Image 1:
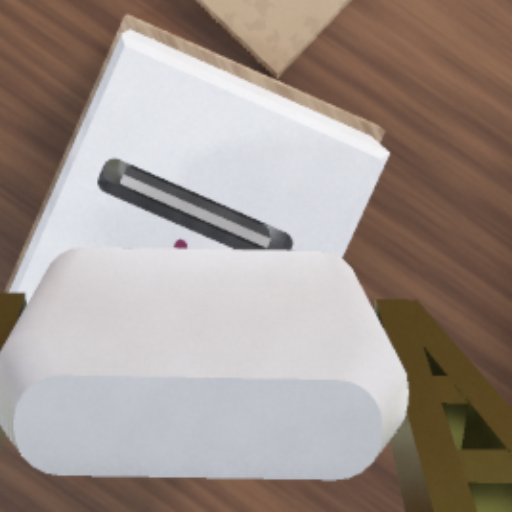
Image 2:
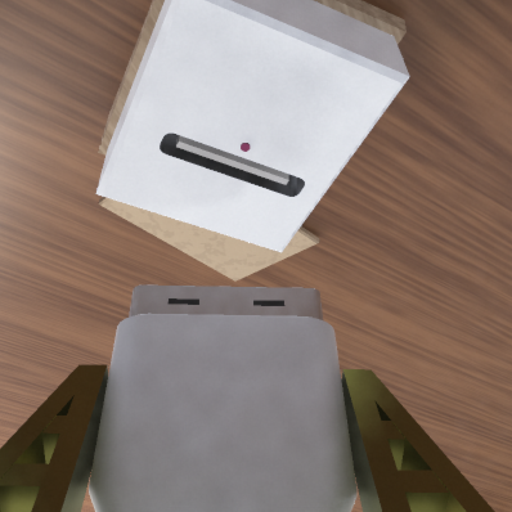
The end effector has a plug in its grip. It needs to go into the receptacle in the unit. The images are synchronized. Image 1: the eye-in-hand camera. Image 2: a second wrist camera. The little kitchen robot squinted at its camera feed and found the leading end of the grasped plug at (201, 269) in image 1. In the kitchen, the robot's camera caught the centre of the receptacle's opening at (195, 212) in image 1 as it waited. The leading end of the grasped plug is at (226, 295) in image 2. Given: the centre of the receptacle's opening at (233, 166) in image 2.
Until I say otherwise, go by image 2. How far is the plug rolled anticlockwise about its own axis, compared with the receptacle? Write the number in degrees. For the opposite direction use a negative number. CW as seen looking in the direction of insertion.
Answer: 23

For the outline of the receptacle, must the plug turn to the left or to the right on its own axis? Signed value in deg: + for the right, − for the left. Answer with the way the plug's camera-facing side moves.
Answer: 23

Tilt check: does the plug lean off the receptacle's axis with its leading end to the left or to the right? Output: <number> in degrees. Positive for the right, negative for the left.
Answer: 0

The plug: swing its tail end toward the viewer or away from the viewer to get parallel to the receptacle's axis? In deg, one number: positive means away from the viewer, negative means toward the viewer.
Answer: 0

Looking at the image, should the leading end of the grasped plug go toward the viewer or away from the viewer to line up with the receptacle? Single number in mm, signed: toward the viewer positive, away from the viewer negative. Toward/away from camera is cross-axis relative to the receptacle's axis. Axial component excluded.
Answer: 1.3
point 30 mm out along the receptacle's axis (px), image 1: (192, 273)
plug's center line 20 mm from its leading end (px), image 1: (200, 334)
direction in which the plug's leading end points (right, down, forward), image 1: [0.00, -0.06, 1.00]
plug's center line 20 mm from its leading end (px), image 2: (224, 405)
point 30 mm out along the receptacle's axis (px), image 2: (232, 278)
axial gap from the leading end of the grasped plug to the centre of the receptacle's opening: 32.7 mm
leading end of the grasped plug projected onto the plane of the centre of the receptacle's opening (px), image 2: (228, 171)
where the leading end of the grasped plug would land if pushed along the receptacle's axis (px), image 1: (202, 204)
